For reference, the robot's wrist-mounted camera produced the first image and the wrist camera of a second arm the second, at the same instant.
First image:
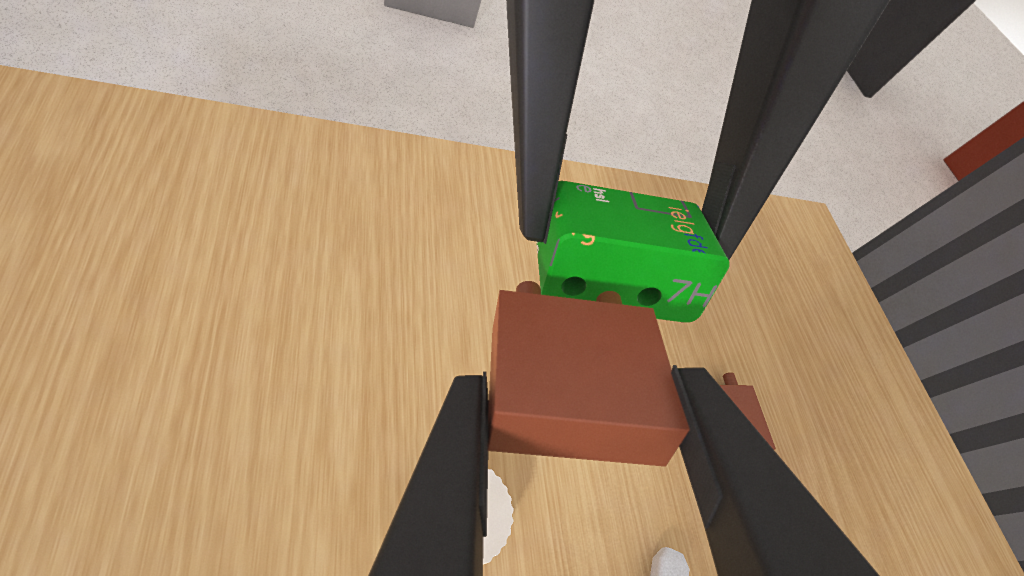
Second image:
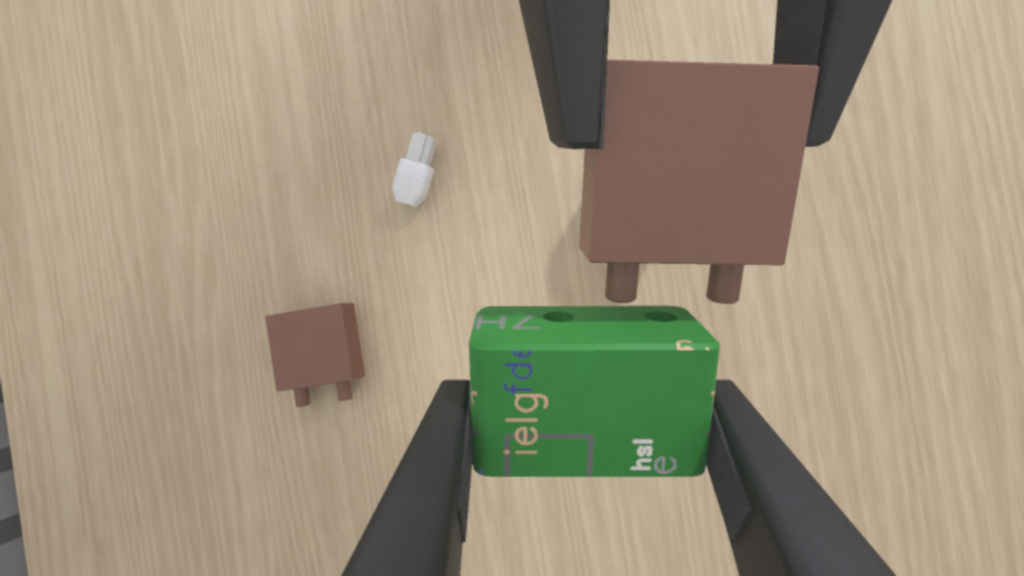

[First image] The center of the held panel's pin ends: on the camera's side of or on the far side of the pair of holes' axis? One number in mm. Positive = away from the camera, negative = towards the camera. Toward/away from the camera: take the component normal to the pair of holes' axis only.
-6
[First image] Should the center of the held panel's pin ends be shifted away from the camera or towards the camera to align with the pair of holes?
Away
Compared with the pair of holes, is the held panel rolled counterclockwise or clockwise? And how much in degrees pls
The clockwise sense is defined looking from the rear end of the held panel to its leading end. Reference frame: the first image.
Counterclockwise, 2 degrees
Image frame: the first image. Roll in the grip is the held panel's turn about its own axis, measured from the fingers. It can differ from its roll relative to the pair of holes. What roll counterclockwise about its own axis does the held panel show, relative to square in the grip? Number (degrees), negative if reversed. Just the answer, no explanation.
-10
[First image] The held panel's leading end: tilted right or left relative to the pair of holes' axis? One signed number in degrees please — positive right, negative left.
1
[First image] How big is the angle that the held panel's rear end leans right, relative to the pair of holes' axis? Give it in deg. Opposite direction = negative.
-1
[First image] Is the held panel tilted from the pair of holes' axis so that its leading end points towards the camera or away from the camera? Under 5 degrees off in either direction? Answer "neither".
neither
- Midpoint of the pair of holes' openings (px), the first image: [612, 291]
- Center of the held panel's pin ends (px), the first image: [568, 294]
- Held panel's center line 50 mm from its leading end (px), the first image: [584, 434]
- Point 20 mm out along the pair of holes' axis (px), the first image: [623, 336]
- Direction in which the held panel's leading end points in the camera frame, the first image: [0.00, -0.65, 0.76]
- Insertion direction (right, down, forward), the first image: [-0.03, -0.65, 0.76]
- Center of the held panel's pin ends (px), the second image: [671, 299]
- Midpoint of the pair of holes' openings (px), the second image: [609, 316]
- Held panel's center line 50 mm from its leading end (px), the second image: [696, 77]
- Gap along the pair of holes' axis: 4 mm
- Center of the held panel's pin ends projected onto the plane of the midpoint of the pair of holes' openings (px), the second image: [669, 316]
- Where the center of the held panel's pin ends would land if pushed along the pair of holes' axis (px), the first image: [567, 285]
